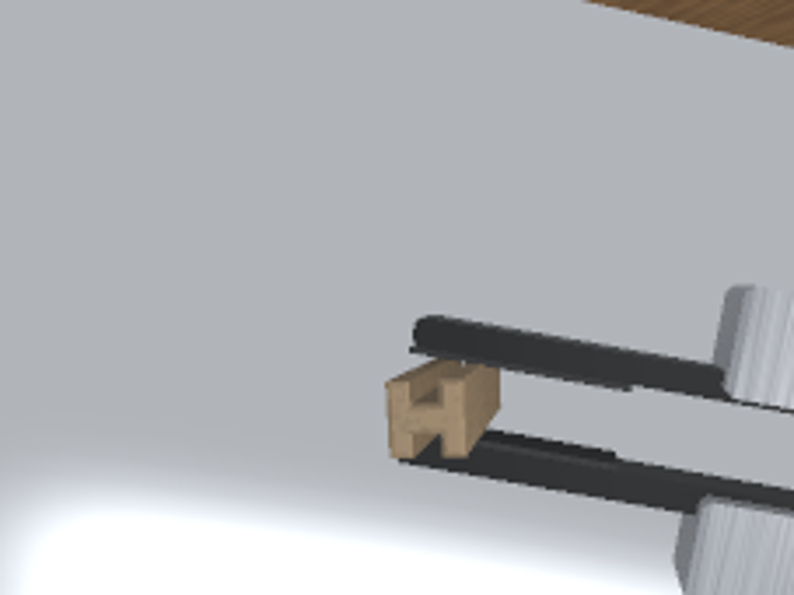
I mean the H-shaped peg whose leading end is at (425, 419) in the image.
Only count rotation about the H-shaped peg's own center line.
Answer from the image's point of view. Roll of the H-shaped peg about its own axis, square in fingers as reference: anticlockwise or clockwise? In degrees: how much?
anticlockwise, 12.0 deg
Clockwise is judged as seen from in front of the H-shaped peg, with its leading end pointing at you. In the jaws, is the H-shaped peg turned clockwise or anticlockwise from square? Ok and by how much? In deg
anticlockwise, 12.0 deg
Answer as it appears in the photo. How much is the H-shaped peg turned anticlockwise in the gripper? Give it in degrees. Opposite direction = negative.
12.0
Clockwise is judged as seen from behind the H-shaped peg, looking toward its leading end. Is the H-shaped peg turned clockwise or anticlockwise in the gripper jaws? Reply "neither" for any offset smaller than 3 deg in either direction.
clockwise
